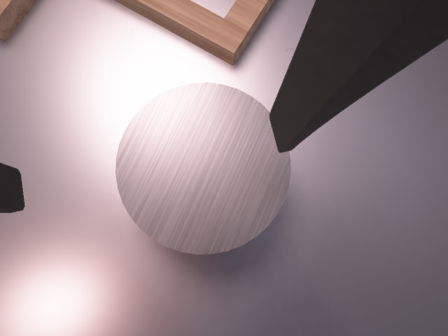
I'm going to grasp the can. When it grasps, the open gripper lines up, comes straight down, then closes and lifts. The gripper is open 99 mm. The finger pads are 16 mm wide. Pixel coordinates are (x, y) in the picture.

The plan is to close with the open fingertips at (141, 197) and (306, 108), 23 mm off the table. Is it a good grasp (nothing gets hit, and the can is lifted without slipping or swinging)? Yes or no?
No
